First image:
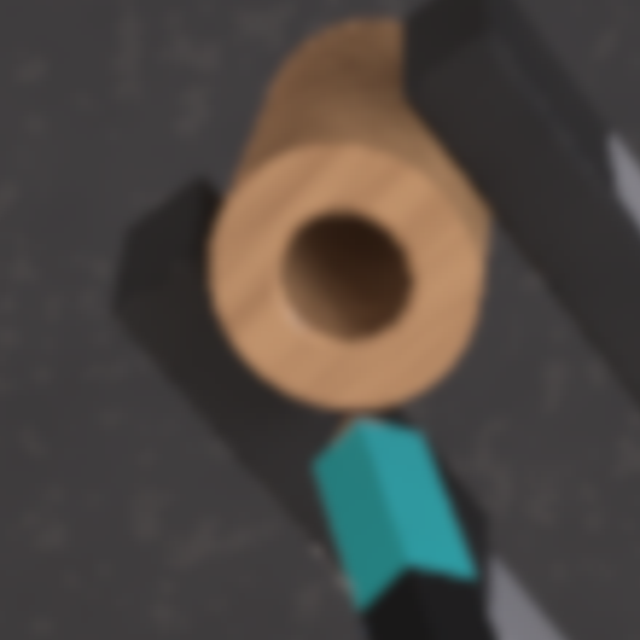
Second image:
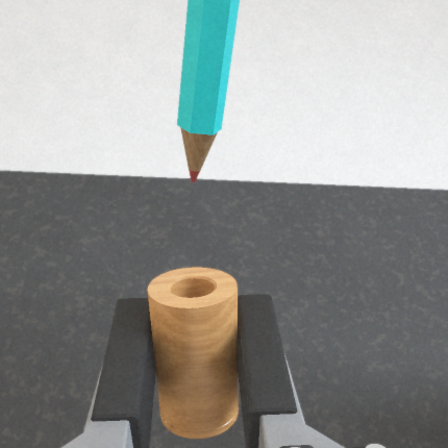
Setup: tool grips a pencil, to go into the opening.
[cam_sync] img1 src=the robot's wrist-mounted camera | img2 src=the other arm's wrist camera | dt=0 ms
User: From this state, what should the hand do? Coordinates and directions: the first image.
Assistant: Swing the pencil's rear end 12° left, pivoting on its leading end. Move the pencil 3 mm left. Then push it straight in.
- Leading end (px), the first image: x=353, y=414
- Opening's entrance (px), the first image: x=345, y=279
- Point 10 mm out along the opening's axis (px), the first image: x=335, y=319
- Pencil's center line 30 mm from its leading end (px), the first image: x=410, y=579
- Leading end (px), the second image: x=193, y=181
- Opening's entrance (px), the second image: x=192, y=286
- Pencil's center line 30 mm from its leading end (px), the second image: x=210, y=34
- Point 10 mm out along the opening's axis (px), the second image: x=190, y=250
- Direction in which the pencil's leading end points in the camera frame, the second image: [-0.14, 0.79, 0.59]
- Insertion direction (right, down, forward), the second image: [0.02, 0.88, 0.48]
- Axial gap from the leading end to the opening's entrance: 28 mm
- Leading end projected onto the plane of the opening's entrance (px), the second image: x=198, y=291
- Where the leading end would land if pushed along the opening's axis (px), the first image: x=380, y=297
